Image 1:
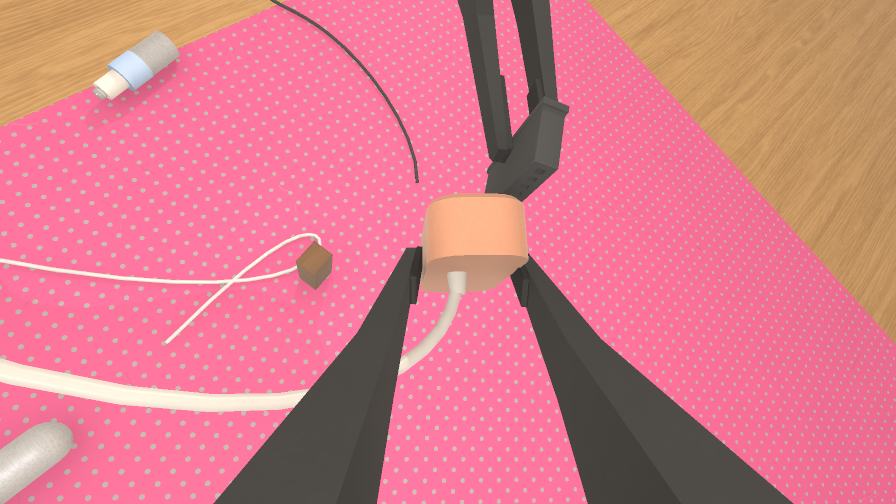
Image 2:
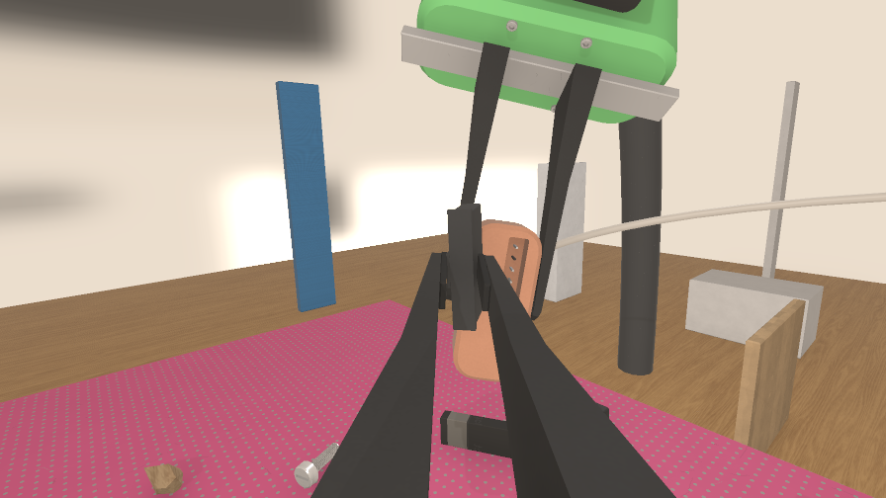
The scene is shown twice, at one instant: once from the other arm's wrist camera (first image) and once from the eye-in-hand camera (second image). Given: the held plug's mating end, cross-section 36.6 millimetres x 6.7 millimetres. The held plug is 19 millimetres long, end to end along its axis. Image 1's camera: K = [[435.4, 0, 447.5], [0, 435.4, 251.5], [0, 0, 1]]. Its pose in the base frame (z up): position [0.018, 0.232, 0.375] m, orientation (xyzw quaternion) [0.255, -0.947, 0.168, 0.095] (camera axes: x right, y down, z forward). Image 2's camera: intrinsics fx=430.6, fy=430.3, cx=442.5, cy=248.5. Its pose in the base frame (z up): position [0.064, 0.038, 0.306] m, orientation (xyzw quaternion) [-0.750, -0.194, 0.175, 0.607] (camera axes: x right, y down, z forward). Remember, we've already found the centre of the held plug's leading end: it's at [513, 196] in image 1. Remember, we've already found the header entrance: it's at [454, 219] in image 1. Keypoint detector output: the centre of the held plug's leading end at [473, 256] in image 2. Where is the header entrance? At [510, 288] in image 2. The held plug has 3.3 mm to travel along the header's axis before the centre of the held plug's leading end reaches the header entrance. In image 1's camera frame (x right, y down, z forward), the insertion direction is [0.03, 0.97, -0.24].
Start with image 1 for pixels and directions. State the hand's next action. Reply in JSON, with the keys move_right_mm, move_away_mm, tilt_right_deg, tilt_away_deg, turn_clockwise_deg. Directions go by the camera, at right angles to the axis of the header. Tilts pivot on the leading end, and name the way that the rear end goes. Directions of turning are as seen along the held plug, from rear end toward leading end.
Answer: {"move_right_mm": -17.1, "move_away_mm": 7.1, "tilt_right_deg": -13, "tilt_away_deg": -9, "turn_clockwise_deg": 11}

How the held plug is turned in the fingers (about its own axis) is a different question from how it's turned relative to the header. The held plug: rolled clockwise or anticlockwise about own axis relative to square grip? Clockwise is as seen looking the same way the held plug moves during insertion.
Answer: anticlockwise
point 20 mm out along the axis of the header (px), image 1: [452, 156]
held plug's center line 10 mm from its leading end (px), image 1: [519, 166]
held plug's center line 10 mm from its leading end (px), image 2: [467, 264]
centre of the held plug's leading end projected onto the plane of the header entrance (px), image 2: [472, 254]
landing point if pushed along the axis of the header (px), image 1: [514, 207]

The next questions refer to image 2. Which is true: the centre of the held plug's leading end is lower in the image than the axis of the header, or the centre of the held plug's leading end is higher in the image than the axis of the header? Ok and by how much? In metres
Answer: 0.0124 m higher

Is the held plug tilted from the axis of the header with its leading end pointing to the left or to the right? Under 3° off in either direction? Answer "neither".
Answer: right

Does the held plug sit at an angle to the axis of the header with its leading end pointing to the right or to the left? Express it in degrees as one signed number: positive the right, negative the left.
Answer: 15

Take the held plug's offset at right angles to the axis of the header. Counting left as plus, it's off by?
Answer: 13.7 mm
